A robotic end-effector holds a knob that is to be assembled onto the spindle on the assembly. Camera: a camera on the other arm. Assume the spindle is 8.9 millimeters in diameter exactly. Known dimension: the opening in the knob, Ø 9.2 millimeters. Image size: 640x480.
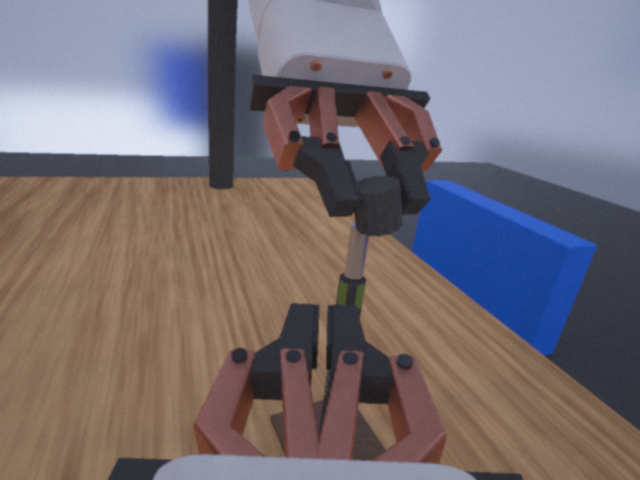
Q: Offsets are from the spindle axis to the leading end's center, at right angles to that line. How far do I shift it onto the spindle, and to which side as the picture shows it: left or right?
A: 8 mm to the left

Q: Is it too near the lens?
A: Yes

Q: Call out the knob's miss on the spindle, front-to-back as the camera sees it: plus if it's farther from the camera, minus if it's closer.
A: -11 mm

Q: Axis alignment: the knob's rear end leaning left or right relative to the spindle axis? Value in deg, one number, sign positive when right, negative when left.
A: -13.8

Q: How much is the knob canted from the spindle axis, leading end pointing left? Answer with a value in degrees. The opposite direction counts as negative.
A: -13.8

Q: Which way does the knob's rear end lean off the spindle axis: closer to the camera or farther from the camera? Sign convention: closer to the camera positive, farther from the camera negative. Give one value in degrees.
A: 8.0

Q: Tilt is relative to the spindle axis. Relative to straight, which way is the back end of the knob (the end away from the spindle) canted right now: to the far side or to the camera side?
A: Camera side
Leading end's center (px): [379, 225]
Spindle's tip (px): [361, 222]
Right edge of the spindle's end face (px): [367, 223]
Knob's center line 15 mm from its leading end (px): [375, 191]
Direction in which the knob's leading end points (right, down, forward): [0.16, 0.87, 0.47]
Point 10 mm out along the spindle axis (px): [364, 200]
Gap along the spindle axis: 4 mm
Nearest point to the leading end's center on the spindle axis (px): [362, 214]
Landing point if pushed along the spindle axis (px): [377, 233]
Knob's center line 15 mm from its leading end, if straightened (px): [385, 190]
